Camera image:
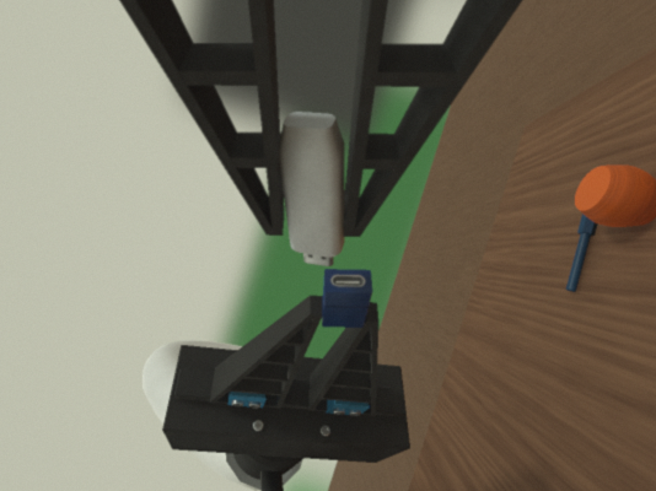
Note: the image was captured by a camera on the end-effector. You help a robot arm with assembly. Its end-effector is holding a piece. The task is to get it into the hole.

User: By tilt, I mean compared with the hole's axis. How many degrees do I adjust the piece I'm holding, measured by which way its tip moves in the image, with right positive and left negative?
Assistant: -5°
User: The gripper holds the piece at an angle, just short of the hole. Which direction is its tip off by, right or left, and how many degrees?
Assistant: Right, 5 degrees
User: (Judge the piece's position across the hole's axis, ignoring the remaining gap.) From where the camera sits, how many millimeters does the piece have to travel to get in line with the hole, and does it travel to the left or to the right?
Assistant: 8.7 mm, to the right
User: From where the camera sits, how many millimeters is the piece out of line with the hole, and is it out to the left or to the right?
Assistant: 8.7 mm, to the left
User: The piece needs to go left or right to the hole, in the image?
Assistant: Right
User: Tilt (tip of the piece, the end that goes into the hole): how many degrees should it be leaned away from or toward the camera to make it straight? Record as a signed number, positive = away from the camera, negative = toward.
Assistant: 8°
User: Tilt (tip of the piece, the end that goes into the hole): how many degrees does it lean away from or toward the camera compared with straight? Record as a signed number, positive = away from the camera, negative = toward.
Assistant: -8°
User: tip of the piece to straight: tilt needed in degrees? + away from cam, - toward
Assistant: +8°
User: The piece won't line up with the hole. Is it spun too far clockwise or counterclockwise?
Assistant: It's spun 14° too far clockwise.
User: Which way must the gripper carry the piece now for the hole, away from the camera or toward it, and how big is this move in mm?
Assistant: Toward the camera, 1.0 mm.
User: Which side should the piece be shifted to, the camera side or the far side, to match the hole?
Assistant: The camera side, 1.0 mm.
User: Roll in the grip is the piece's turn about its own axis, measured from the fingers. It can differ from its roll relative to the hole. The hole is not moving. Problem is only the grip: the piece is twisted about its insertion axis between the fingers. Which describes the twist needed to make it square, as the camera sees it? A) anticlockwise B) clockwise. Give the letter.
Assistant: A
